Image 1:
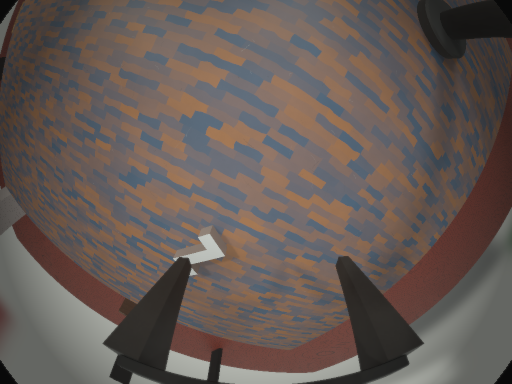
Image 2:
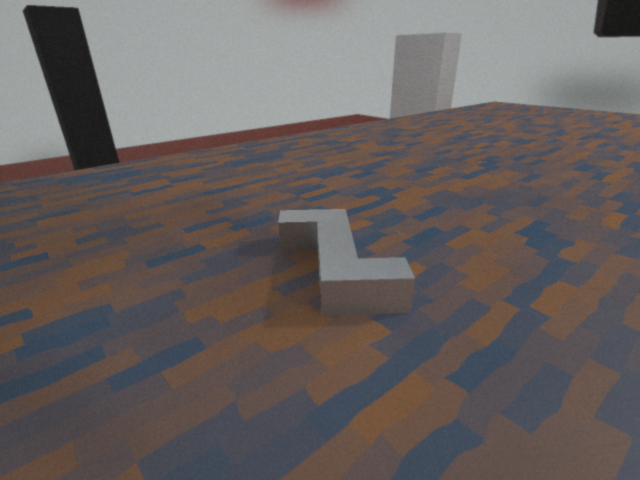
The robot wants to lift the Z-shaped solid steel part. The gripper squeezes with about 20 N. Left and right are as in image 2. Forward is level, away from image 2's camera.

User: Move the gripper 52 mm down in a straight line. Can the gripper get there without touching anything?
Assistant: Yes.
